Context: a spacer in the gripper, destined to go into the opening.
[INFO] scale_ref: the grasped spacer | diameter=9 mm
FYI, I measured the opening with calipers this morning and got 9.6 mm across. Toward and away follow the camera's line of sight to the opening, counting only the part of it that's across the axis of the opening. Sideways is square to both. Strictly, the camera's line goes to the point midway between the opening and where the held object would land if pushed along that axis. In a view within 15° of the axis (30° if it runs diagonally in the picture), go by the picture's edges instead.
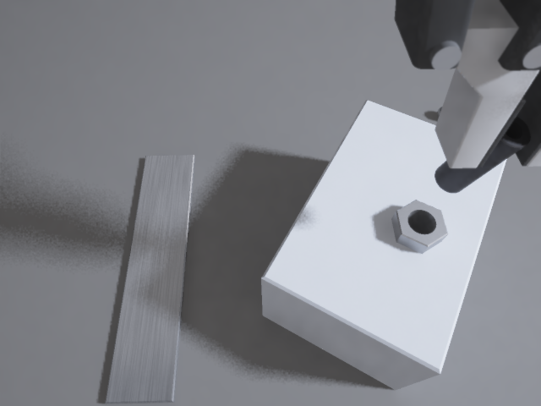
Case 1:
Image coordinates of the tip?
(449, 178)

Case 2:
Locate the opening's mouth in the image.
(422, 221)

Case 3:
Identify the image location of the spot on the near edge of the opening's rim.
(415, 231)

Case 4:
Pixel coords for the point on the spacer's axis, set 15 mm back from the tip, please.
(483, 152)

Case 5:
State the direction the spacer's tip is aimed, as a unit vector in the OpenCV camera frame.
[-0.12, 0.38, 0.92]

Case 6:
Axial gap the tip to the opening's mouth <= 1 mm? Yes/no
No

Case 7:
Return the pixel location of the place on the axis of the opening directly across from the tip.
(453, 178)

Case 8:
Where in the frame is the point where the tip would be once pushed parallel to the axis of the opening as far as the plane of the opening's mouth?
(419, 222)

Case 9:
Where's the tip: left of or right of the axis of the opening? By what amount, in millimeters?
0.7 mm left

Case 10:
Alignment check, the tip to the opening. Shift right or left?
Right

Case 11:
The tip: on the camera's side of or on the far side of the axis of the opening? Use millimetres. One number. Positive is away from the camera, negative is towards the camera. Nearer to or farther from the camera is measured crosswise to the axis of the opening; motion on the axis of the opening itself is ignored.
-0.7

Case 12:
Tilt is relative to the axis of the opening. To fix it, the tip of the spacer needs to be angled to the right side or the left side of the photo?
It needs to be angled to the right side.

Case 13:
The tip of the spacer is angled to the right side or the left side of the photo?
It is angled to the left side.
